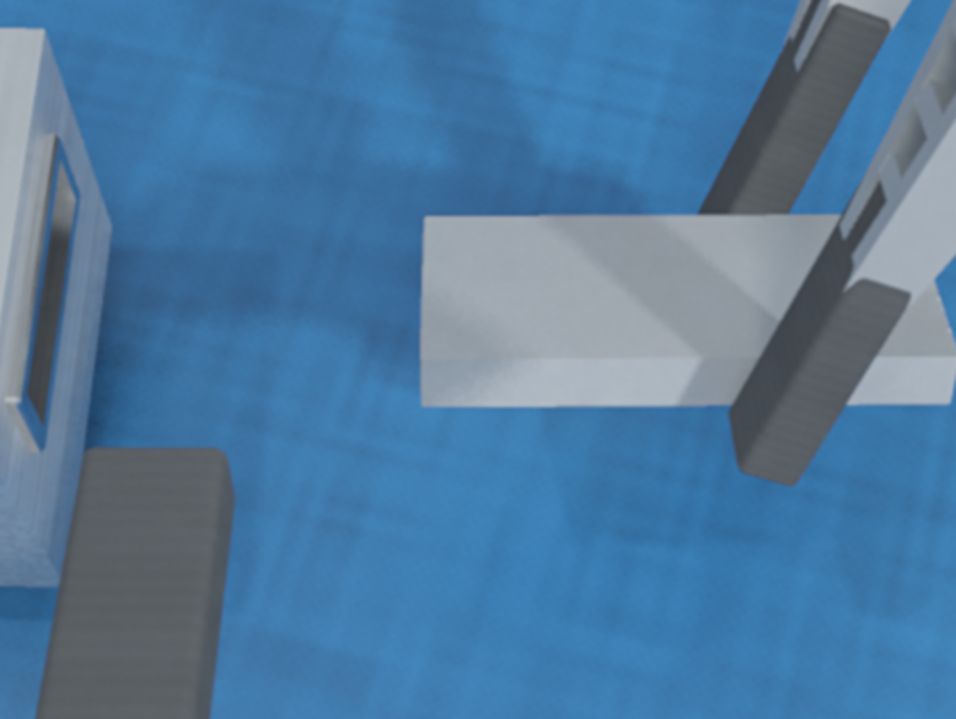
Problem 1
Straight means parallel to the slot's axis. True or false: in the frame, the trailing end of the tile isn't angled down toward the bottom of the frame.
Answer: True
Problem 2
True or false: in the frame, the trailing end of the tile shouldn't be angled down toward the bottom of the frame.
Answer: False
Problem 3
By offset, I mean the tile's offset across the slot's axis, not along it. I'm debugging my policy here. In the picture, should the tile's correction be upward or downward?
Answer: Upward
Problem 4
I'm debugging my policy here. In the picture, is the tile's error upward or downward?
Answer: Downward
